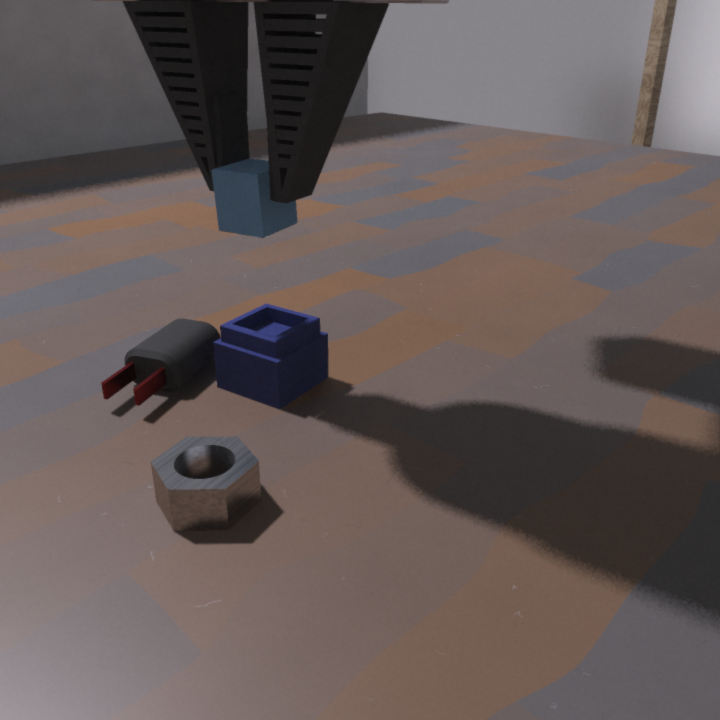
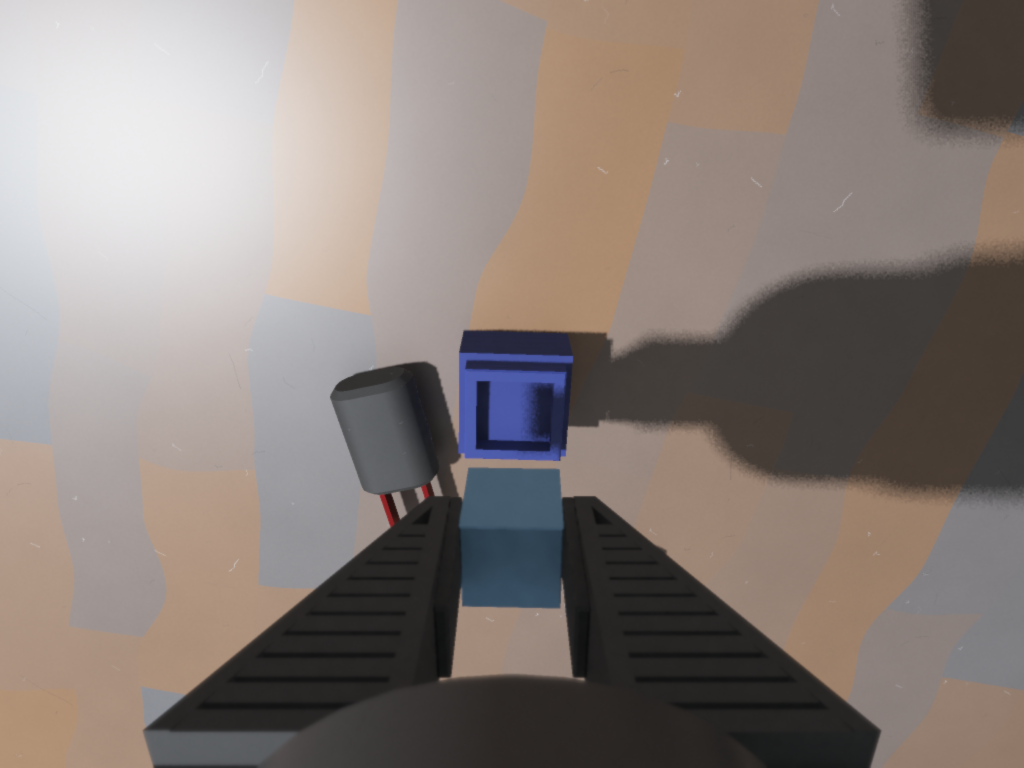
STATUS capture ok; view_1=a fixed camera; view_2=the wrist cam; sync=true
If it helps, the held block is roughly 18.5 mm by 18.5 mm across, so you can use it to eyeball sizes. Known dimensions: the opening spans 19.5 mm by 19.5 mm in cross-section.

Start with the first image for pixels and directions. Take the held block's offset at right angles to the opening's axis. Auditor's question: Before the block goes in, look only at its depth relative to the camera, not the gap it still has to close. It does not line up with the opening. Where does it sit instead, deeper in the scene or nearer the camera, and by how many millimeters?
Nearer the camera, 3 mm
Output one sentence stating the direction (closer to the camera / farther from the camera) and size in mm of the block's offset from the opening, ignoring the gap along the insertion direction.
The block is 3 mm closer to the camera.
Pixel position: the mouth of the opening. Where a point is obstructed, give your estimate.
[270, 321]
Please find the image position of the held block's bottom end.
[258, 227]
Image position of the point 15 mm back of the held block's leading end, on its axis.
[254, 182]
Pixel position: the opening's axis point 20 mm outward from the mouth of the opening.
[267, 267]
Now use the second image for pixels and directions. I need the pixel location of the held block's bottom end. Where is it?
[513, 505]
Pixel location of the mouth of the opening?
[514, 417]
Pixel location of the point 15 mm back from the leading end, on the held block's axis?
[511, 551]
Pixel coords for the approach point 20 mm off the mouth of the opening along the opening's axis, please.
[514, 455]
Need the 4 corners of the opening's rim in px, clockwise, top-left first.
[476, 380], [554, 383], [550, 451], [475, 449]
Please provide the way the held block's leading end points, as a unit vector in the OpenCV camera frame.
[0.03, -0.42, 0.91]
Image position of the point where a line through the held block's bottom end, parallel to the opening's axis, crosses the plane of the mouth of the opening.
[513, 429]
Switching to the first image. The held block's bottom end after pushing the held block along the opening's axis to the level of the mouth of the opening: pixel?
[264, 324]
